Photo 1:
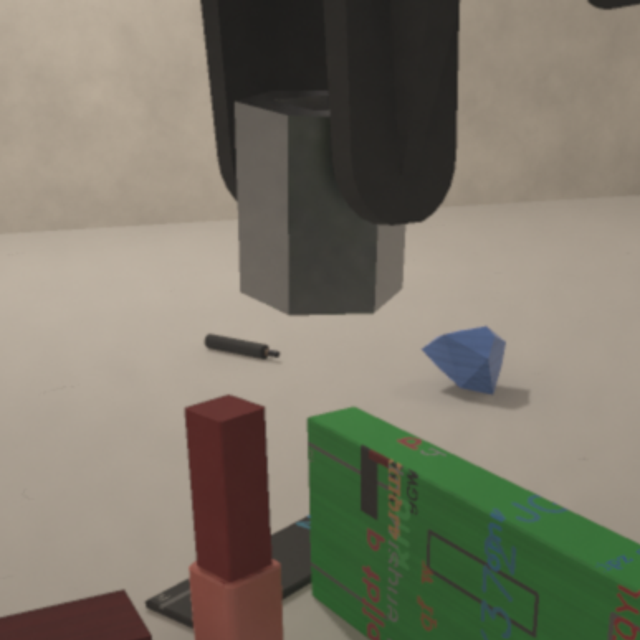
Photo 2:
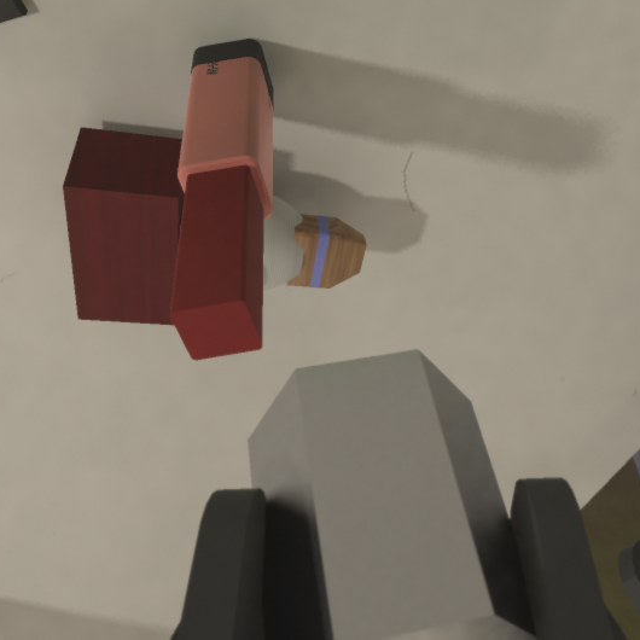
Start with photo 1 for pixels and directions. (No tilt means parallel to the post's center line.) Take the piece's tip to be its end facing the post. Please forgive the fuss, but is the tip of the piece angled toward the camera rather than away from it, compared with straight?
No
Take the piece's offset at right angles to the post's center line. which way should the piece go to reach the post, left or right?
left
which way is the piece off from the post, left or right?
right
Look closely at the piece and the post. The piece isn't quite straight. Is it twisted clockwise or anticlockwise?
clockwise
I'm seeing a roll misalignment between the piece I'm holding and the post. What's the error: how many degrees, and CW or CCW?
6.6° CW
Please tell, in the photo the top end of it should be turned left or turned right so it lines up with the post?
left
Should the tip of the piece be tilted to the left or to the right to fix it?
The tip should be tilted to the right.
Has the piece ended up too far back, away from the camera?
No
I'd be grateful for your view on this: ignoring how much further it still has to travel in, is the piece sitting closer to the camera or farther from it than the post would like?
closer
